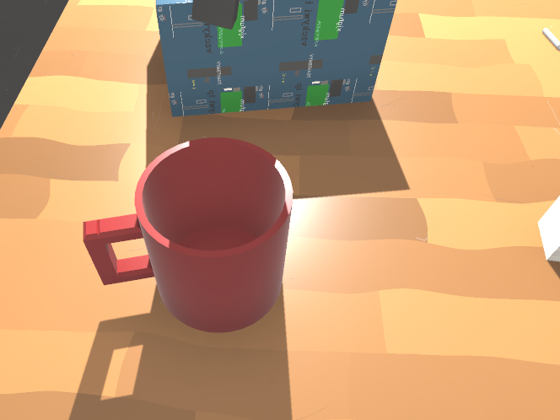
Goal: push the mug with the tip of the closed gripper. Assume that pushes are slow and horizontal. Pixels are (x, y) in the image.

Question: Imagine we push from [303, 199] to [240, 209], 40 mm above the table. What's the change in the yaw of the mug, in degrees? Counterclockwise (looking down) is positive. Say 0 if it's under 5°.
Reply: 10
